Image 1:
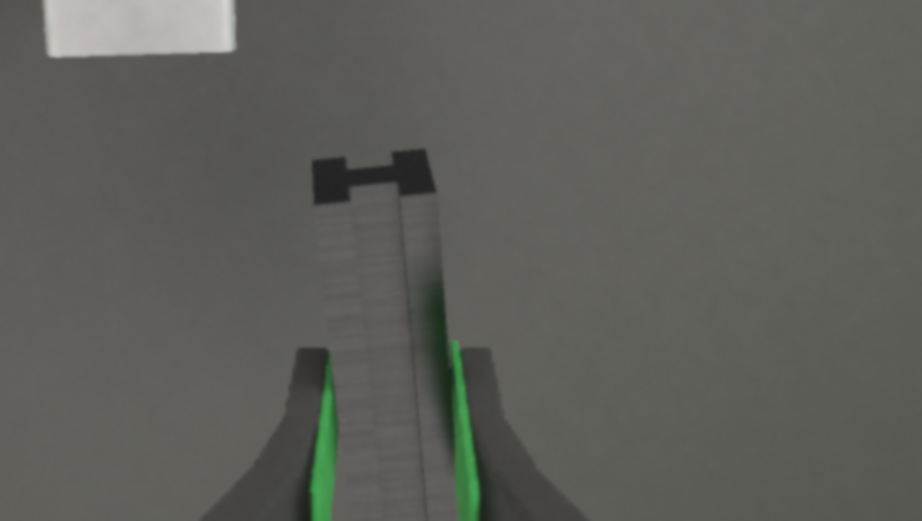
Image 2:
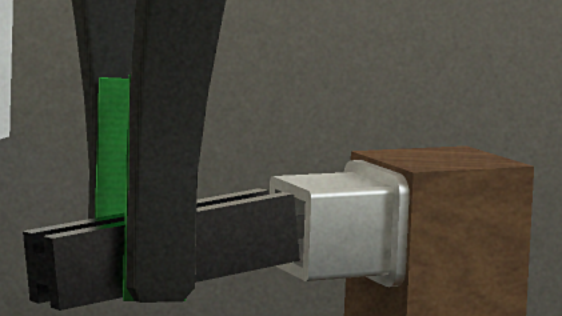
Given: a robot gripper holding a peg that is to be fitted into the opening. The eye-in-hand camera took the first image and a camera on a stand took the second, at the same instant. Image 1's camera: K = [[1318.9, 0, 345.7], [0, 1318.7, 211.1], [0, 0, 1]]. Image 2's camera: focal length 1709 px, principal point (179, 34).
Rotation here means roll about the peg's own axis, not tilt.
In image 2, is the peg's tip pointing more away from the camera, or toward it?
Away
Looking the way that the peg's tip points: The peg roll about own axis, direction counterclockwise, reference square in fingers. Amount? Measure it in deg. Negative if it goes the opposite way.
-4
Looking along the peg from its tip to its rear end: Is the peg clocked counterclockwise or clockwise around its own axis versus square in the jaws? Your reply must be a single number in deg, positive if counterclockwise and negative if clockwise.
4
